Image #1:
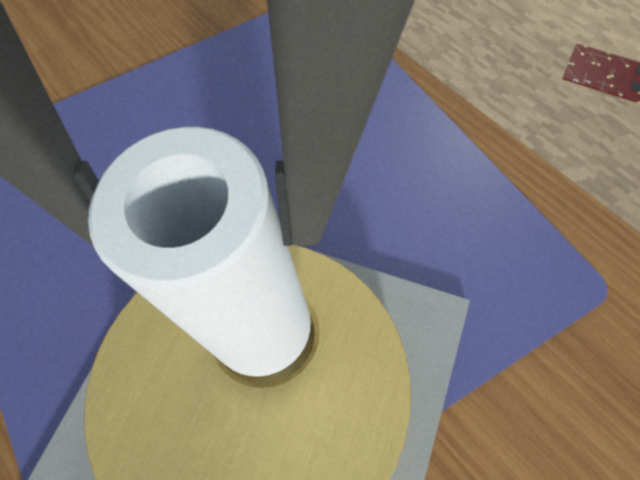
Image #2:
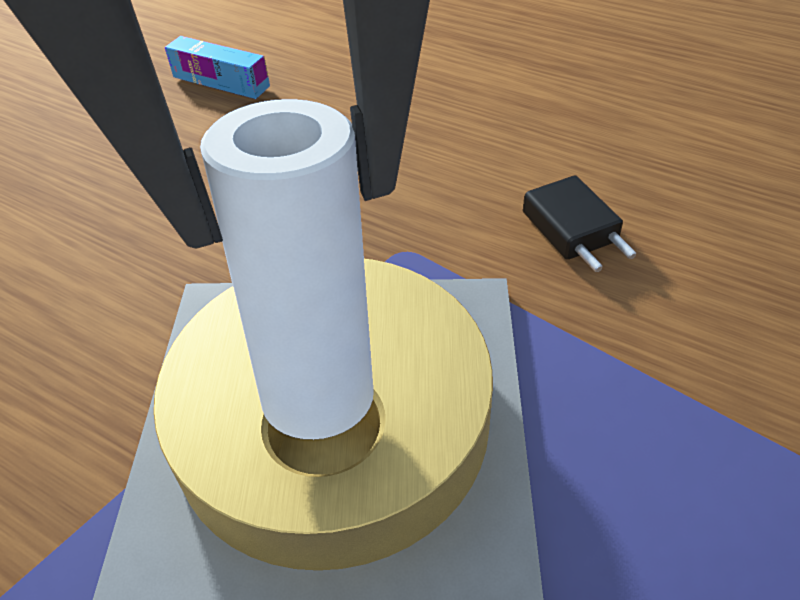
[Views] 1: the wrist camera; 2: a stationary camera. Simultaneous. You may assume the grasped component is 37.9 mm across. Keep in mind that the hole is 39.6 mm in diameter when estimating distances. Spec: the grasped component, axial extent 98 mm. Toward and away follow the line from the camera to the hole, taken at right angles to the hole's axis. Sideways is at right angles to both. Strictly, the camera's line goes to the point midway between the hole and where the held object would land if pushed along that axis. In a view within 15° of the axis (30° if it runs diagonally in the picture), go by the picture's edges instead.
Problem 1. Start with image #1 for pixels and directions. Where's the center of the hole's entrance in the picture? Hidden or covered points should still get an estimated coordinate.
(265, 332)

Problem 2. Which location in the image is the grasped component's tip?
(259, 324)

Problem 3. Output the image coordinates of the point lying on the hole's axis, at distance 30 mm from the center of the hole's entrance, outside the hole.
(254, 304)

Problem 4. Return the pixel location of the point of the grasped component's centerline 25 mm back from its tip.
(246, 304)

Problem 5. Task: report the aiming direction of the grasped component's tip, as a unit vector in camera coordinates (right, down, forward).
[0.07, 0.41, 0.91]

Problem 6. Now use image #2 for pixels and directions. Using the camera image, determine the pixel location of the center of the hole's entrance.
(323, 420)

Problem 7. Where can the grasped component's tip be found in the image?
(317, 393)

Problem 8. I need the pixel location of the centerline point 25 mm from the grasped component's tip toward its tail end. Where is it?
(309, 341)

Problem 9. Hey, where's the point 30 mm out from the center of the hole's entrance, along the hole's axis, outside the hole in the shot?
(312, 368)

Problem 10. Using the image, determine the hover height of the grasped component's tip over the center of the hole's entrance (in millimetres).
14.3

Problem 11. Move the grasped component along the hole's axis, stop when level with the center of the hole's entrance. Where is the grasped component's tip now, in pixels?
(322, 417)

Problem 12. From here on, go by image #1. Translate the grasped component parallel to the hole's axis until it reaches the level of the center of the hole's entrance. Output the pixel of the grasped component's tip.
(264, 336)

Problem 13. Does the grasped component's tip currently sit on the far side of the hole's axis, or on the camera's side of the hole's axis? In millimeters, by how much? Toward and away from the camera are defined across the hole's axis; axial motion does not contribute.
1.5 mm to the camera's side

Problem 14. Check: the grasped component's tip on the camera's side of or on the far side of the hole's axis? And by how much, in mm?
1.5 mm to the camera's side

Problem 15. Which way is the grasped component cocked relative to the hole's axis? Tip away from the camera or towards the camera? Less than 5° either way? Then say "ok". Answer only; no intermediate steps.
ok

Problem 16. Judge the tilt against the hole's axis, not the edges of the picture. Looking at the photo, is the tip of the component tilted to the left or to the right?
To the right.

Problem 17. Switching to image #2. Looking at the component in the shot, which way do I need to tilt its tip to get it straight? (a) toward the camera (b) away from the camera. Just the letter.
b

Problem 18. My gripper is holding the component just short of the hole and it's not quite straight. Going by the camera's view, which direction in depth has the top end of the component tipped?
Away from the camera
